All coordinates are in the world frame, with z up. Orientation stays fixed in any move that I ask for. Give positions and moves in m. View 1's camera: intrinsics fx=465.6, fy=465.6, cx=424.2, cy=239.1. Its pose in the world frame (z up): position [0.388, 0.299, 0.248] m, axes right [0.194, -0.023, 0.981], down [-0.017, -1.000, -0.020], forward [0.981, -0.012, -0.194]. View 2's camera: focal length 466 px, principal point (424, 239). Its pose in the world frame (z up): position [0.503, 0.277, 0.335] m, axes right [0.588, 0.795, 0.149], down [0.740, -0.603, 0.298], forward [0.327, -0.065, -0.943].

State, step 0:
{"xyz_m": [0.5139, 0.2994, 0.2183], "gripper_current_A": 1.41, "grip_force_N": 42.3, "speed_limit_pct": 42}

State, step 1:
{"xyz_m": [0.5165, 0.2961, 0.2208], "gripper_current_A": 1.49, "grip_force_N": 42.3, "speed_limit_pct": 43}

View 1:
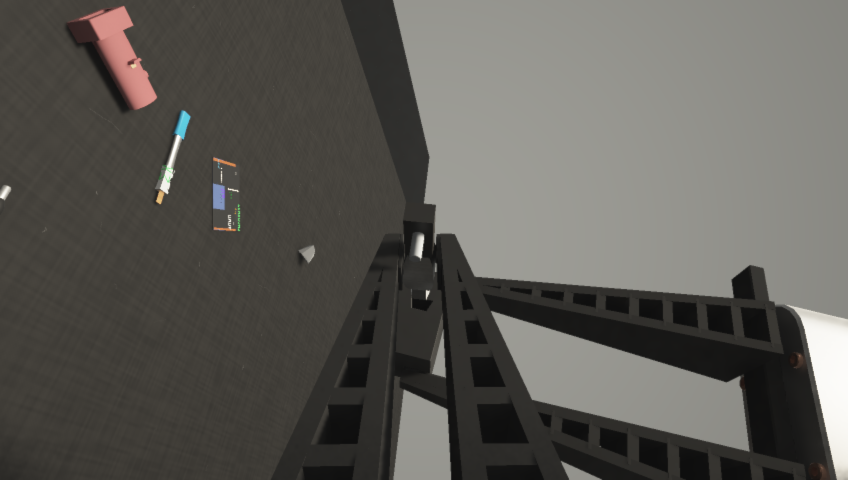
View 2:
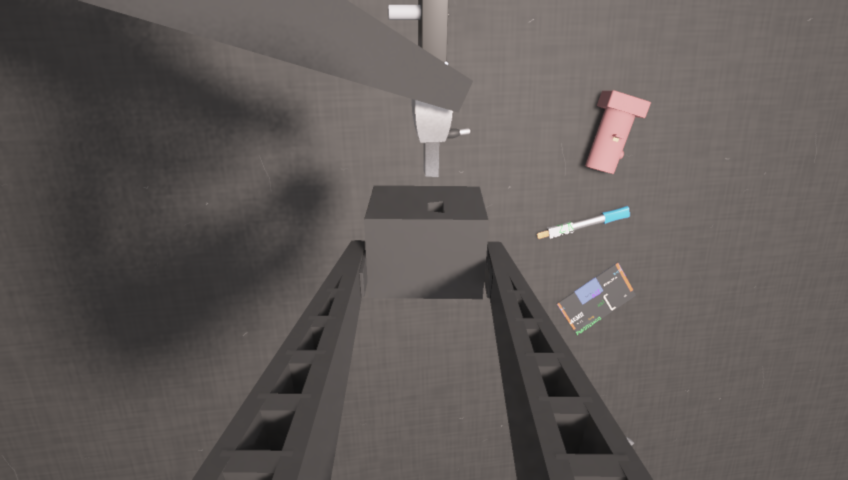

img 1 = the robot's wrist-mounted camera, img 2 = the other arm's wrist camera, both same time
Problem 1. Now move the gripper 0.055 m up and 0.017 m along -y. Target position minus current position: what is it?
[0.0000, -0.0170, 0.0550]
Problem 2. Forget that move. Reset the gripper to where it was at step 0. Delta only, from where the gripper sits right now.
[-0.0026, 0.0033, -0.0025]
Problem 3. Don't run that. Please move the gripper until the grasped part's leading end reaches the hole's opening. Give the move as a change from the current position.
[0.0084, -0.0041, -0.0016]
